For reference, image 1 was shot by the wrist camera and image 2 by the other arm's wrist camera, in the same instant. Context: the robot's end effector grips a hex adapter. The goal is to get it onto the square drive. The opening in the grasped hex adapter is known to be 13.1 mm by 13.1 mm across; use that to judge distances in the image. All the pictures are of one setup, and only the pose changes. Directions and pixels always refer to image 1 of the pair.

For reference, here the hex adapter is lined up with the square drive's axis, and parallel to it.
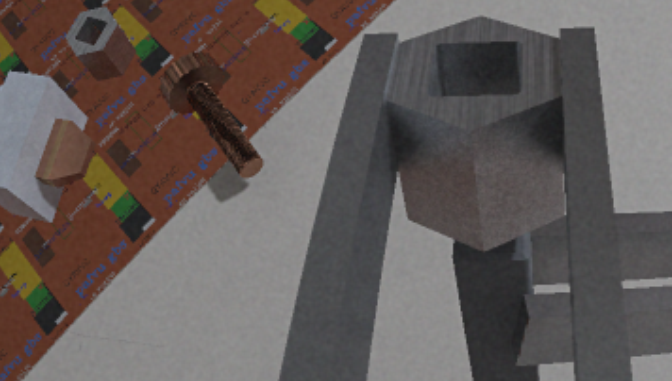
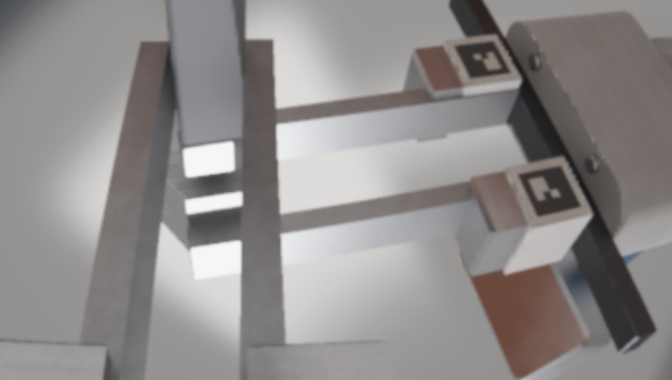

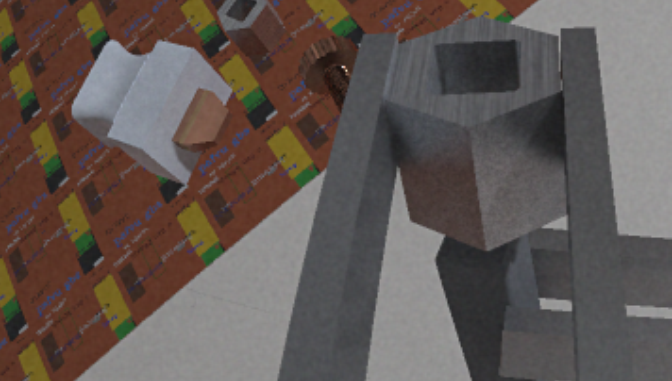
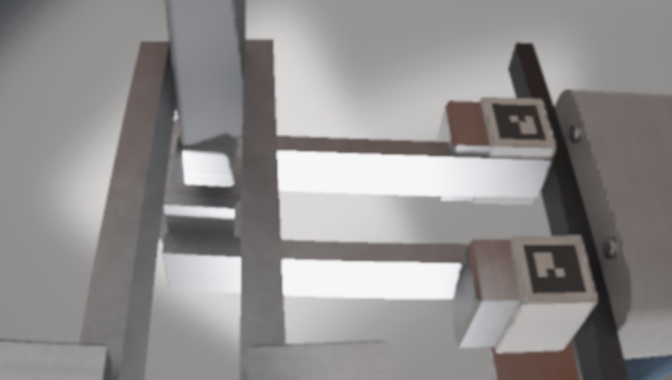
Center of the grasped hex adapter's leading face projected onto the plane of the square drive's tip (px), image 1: (498, 230)
